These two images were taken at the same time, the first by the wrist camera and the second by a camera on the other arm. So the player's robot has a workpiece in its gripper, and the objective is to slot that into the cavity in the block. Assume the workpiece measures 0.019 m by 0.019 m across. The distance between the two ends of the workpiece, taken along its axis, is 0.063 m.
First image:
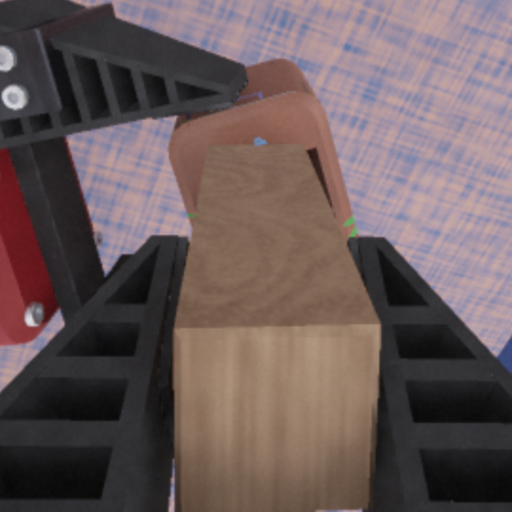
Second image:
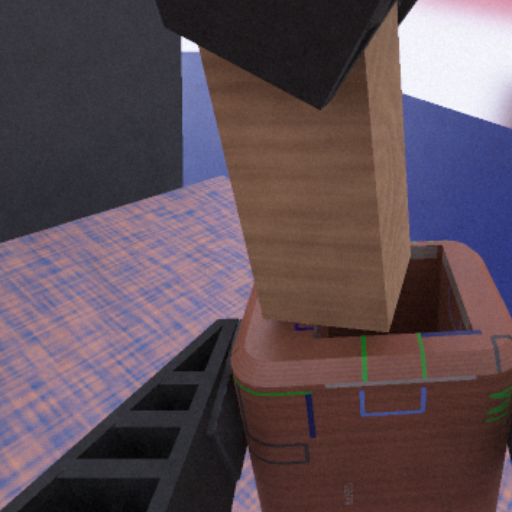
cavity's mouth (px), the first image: (276, 214)
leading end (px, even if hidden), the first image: (255, 189)
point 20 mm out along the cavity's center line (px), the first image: (285, 266)
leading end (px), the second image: (343, 288)
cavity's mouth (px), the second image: (387, 284)
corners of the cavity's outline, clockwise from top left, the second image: (321, 250), (442, 244), (473, 330), (312, 338)
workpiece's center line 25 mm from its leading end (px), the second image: (323, 141)
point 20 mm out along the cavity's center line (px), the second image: (386, 176)
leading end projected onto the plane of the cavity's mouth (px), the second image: (344, 296)
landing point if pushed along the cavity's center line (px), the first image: (255, 186)
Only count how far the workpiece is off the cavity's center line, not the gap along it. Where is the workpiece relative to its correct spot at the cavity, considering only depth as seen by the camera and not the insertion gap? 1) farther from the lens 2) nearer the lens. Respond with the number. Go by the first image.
2
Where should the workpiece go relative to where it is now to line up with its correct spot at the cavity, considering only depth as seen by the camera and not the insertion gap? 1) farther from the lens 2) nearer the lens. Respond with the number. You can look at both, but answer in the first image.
1
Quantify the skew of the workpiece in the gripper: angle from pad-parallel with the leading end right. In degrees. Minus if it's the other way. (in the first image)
-3.3
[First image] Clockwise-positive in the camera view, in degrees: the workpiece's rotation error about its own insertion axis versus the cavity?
16.5°
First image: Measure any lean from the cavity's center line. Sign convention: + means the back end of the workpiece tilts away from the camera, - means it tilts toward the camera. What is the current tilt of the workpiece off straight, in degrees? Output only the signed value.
-3.6
